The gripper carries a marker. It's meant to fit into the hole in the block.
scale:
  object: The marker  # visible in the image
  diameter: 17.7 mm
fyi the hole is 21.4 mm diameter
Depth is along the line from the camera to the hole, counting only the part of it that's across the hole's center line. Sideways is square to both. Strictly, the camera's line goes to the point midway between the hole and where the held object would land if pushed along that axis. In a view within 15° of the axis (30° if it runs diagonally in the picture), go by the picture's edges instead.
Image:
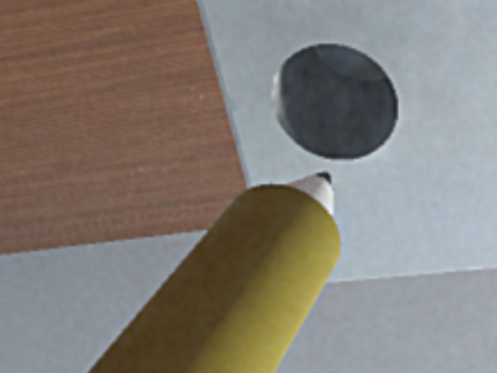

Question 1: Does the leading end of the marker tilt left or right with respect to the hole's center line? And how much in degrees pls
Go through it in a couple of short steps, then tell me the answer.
Leading end at (325, 176)
50 mm back along its center line: (219, 327)
If it were straight, that would be at (274, 333)
The difference has a component of 53.8 px left
At about 8.05 px/mm, that's 53.8 / 8.05 = 6.7 mm
Its tail end leans asin(6.7 / 50) = 8° that way, so its leading end points right
Answer: 8° right
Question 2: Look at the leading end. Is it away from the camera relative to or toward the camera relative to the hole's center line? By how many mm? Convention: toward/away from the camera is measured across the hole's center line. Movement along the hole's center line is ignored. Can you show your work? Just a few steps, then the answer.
Leading end at (325, 176), hole at (335, 103)
Gap along the axis ≈ 7.2 mm
Pushed straight in, it lands at (331, 159)
Its miss has a component of 53.4 px away from the camera
Scale that way ≈ 5.18 px/mm
Offset = 53.4 / 5.18 = 10.3 mm
Answer: 10.3 mm away
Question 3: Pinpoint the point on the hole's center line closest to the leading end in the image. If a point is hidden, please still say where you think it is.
(330, 119)
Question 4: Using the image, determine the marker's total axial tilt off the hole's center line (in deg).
8
